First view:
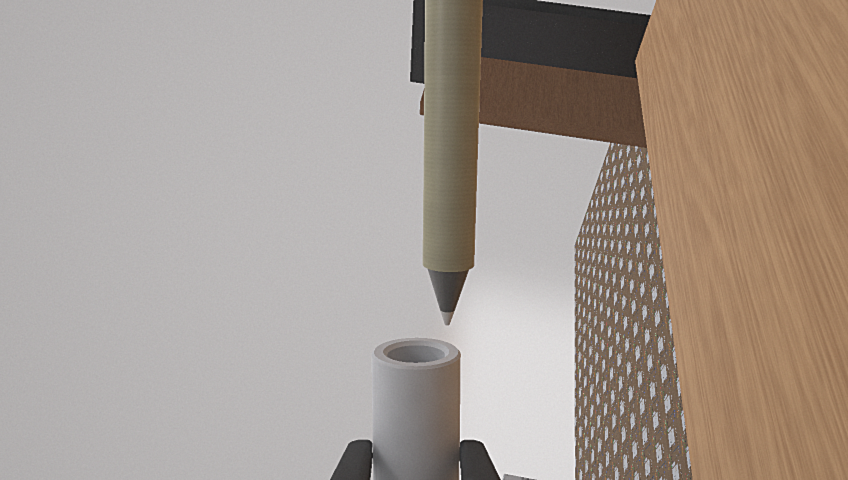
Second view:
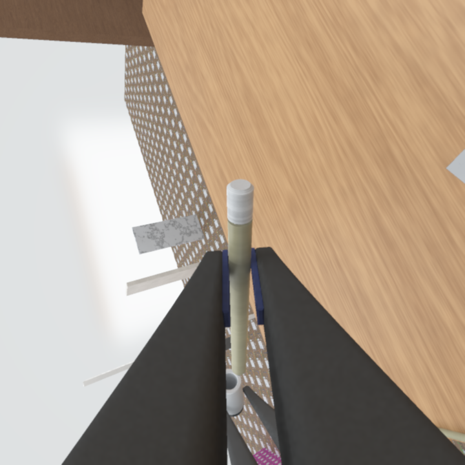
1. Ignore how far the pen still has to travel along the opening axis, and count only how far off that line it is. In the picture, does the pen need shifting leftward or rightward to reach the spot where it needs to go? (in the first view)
It needs shifting leftward.
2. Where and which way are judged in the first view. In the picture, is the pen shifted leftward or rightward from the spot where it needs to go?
It's shifted rightward.
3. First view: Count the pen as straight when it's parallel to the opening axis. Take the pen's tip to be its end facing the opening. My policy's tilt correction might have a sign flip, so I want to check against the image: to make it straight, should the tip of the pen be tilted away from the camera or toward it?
The tip should be tilted toward the camera.
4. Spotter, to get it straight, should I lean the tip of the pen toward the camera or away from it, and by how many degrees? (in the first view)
Toward the camera, 5°
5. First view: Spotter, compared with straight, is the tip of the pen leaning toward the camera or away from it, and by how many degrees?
Away from the camera, 5°
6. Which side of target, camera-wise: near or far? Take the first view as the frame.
Near.
